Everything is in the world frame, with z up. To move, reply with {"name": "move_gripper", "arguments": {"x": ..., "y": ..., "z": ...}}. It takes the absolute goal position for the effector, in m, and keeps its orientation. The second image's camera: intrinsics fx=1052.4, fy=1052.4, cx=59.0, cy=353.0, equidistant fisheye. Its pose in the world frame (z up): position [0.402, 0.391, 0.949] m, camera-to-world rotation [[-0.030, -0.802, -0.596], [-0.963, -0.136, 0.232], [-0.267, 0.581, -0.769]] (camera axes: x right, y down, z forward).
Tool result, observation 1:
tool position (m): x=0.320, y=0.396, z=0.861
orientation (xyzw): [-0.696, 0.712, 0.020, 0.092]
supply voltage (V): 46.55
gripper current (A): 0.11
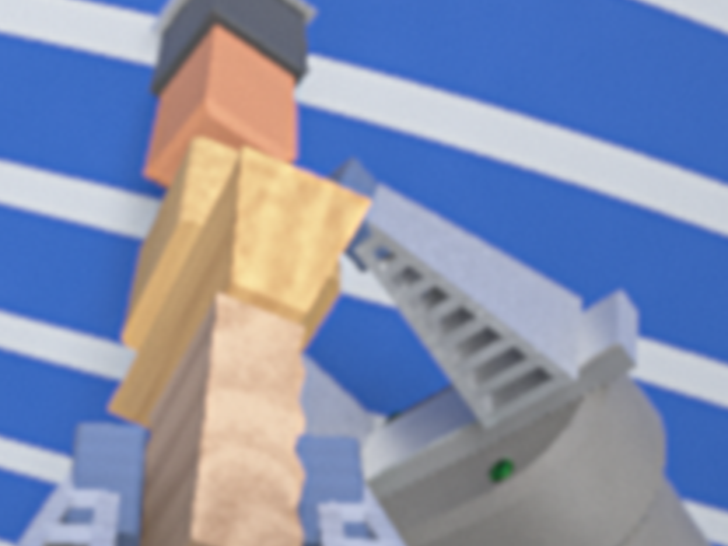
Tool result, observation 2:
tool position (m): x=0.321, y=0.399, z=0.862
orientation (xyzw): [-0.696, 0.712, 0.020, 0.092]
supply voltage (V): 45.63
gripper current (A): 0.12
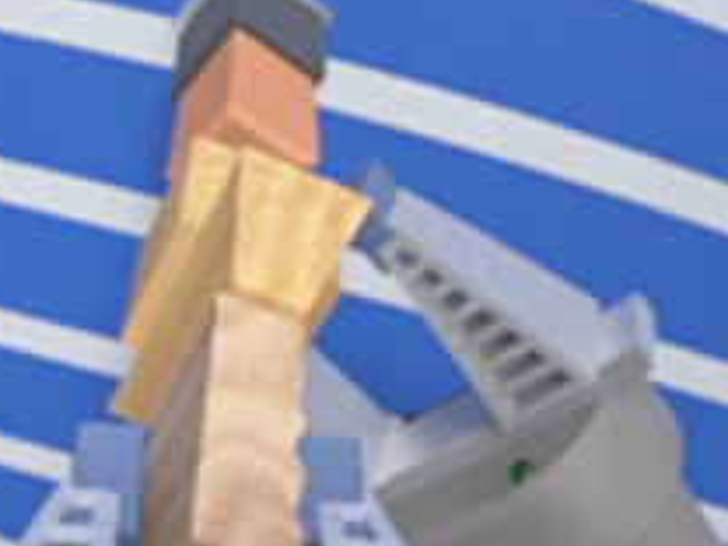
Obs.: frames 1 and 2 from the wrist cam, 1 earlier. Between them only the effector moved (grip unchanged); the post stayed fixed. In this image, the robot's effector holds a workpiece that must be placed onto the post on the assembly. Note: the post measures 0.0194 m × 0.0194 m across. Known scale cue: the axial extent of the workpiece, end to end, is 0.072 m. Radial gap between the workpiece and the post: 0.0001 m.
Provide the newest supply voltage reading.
45.63 V
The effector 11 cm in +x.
{"name": "move_gripper", "arguments": {"x": 0.431, "y": 0.399, "z": 0.862}}
